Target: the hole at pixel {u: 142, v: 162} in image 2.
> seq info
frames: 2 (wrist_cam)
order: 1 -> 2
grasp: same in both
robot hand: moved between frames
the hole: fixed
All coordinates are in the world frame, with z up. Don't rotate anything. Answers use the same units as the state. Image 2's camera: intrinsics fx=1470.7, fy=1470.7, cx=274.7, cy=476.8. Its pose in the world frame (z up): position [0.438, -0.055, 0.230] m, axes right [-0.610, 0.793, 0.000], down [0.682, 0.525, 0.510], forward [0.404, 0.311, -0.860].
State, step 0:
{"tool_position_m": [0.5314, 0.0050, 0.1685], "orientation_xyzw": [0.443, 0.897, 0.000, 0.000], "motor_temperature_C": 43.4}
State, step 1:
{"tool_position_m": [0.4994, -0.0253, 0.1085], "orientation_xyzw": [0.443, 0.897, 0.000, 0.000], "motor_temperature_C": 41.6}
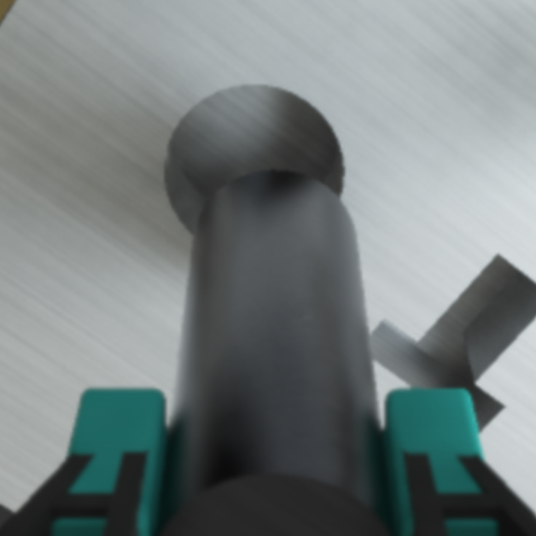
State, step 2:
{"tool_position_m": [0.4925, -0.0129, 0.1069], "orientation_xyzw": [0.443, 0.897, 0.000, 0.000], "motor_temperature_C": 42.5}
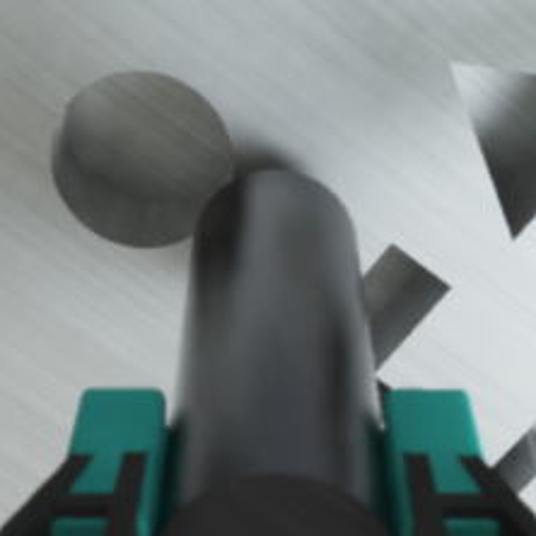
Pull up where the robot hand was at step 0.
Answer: [0.5314, 0.0050, 0.1685]
